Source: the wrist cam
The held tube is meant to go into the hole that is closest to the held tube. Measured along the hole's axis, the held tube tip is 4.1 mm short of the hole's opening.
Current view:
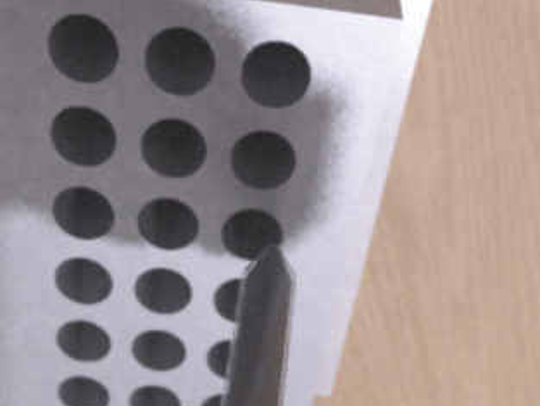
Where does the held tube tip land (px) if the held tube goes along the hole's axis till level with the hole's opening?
(274, 236)
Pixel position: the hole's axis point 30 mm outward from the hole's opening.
(243, 335)
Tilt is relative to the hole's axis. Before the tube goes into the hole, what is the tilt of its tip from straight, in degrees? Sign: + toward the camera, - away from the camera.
+4°
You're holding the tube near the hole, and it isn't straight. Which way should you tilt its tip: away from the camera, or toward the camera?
away
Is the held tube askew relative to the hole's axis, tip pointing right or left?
right
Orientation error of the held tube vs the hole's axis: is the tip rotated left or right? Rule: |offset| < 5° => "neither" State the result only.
neither
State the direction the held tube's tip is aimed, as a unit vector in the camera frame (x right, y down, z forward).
[0.11, -0.76, 0.64]
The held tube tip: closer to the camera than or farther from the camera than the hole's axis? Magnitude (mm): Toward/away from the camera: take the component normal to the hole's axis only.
0 mm
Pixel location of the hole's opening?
(252, 235)
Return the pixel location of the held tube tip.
(273, 248)
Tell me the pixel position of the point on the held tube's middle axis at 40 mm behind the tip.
(253, 401)
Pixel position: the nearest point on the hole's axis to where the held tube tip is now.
(250, 248)
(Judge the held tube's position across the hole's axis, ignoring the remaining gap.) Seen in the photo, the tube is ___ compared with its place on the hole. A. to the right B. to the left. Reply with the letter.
A
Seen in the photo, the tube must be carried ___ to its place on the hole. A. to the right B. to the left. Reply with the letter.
B
